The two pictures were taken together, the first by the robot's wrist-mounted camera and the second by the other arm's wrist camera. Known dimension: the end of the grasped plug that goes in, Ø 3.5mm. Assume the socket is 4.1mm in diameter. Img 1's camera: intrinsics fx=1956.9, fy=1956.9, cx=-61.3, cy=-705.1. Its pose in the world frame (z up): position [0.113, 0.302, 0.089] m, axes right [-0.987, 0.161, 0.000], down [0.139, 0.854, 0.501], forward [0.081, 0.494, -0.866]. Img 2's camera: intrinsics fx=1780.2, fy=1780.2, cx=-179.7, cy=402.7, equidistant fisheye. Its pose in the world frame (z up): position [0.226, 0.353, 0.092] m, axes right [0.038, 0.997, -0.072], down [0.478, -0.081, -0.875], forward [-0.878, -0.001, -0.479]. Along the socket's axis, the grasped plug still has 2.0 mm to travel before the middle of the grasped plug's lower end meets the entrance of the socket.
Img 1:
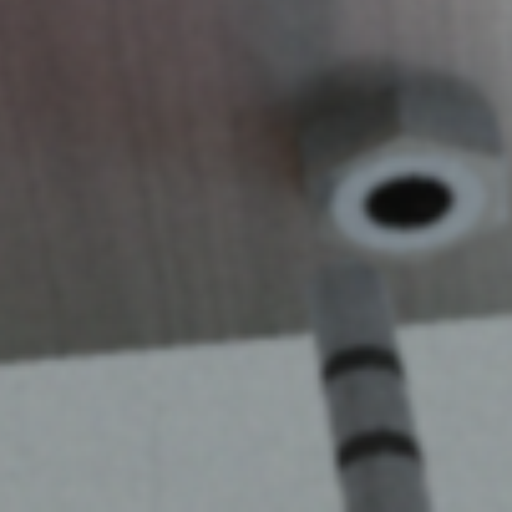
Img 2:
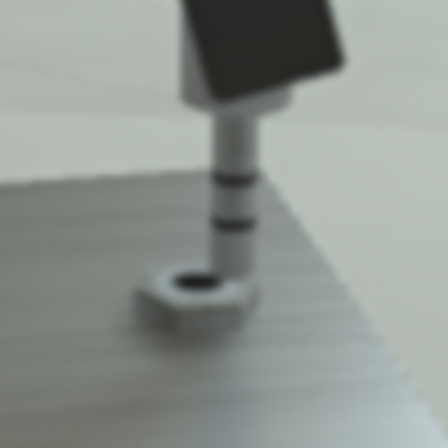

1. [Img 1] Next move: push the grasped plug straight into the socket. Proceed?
No. Move the grasped plug 3.4 mm to the right and 1.6 mm toward the viewer. Then push it straight in.
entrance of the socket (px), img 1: (408, 202)
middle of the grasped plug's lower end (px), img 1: (343, 276)
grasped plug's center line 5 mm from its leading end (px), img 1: (365, 388)
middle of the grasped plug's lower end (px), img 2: (231, 275)
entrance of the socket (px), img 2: (197, 282)
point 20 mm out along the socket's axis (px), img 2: (200, 31)
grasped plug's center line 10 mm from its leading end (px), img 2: (235, 149)
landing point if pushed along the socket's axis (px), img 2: (230, 299)
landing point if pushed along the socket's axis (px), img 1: (335, 235)
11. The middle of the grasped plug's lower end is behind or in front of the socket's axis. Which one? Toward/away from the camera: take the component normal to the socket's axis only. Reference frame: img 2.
in front
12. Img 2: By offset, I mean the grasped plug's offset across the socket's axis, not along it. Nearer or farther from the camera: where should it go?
farther
